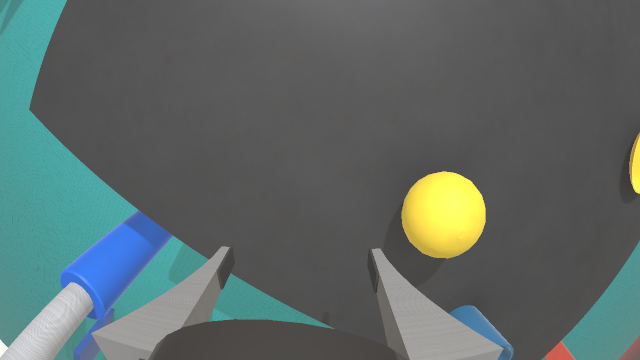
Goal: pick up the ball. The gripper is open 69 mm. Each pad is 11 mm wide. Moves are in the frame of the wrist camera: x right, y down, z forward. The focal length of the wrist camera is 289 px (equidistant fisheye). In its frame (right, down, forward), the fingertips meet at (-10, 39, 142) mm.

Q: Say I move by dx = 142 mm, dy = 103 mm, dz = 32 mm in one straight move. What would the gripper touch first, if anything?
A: Nothing
